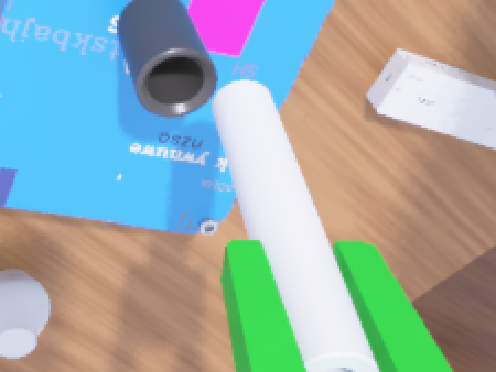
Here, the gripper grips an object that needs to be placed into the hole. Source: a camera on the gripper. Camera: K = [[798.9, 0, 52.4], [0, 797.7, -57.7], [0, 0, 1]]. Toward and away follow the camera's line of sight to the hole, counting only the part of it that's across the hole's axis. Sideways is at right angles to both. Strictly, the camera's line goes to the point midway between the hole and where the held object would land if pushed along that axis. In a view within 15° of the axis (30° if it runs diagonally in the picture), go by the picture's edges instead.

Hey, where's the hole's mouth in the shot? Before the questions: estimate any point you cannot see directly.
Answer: [177, 85]
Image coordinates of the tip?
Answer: [241, 104]
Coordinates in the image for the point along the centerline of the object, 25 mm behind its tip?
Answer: [269, 186]
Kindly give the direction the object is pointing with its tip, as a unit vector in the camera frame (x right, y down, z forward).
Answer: [-0.01, -0.47, 0.88]
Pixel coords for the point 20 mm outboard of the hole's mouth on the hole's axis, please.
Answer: [200, 141]
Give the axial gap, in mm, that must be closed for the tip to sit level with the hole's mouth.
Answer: 8.2 mm
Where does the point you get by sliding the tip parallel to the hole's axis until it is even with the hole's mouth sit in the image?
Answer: [230, 82]
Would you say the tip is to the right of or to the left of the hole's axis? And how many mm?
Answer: 11.5 mm right
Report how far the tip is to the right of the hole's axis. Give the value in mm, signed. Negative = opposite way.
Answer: 11.5
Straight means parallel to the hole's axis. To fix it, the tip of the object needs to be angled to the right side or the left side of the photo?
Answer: It needs to be angled to the left side.
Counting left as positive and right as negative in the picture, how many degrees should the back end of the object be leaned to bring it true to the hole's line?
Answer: -6°
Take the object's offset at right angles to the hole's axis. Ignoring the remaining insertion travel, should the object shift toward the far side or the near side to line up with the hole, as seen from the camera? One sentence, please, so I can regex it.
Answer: It should shift toward the near side.
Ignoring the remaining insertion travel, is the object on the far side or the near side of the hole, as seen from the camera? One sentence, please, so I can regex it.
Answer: It is on the far side.
